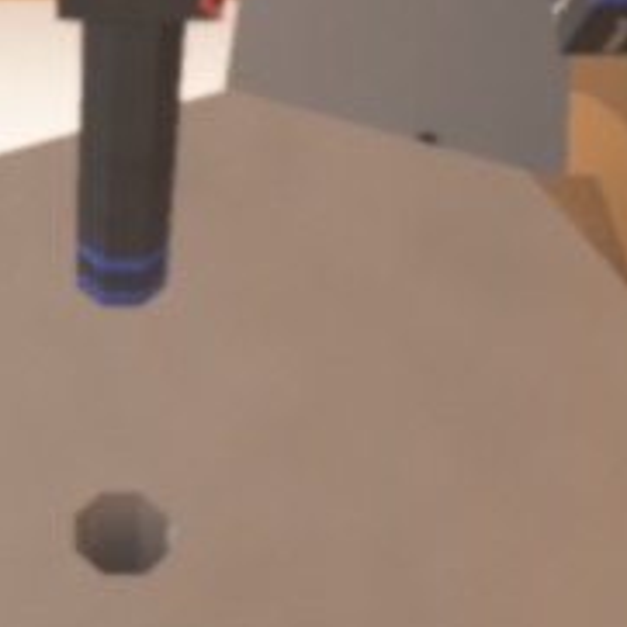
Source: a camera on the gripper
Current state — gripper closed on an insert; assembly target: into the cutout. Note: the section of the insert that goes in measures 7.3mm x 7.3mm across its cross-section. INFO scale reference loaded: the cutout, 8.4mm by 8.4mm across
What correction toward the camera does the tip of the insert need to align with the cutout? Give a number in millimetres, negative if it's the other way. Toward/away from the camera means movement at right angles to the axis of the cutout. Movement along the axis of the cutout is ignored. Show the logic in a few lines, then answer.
Tip at (120, 271), cutout at (122, 532)
Gap along the axis ≈ 24.6 mm
Pushed straight in, it lands at (112, 453)
Its miss has a component of 78.7 px away from the camera
Scale that way ≈ 9.57 px/mm
Offset = 78.7 / 9.57 = 8.2 mm
=> 8.2

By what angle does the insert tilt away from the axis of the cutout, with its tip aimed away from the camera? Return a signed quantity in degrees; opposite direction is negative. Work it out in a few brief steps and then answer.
If it were straight, the insert would be seen about 42° from end-on
It's seen about 41° from end-on
Its rear end leans 42 - 41 = 1° toward the camera, so its tip points away from the camera
=> 1

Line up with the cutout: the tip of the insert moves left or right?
right

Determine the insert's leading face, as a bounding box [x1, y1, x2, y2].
[75, 238, 166, 306]

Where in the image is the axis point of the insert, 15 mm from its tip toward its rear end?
(127, 138)

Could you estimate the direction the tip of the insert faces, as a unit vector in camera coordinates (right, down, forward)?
[0.00, 0.75, 0.67]
